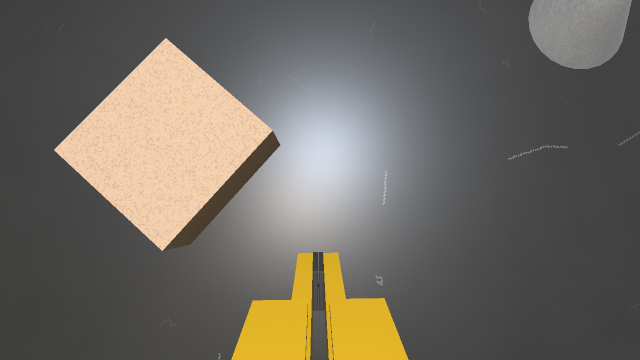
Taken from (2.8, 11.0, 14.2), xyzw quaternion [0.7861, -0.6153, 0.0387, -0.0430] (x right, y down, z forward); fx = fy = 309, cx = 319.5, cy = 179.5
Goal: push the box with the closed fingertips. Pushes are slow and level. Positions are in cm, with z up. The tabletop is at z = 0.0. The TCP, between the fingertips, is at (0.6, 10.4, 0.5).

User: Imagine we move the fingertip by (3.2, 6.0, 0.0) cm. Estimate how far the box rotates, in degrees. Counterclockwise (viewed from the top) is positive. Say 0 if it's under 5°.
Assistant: 0

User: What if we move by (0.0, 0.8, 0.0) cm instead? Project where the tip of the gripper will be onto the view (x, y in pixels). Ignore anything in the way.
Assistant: (299, 264)

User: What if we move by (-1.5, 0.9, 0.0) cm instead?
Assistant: (289, 298)

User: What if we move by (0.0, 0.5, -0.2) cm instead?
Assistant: (306, 265)
